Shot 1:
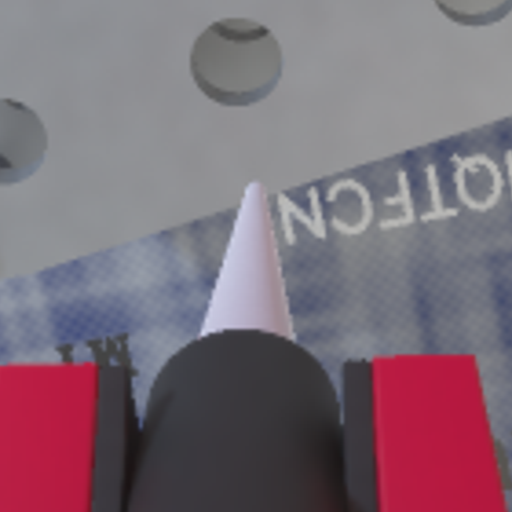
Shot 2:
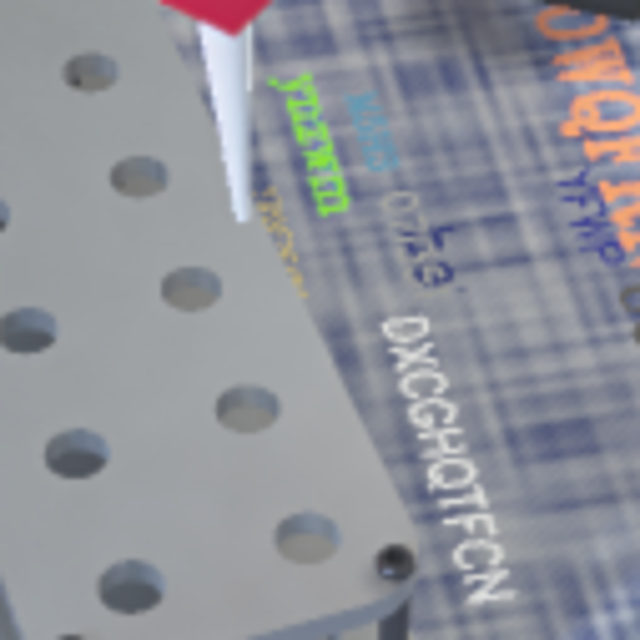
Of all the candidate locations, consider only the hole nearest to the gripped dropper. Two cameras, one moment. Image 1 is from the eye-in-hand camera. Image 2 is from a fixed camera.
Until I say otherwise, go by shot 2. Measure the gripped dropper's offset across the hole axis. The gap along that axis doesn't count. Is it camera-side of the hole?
No.
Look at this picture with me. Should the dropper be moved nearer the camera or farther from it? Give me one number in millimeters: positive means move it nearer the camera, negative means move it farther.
+2.8 mm
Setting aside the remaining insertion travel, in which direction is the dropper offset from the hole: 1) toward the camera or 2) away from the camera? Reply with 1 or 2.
2
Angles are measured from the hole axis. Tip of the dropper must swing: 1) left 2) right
1
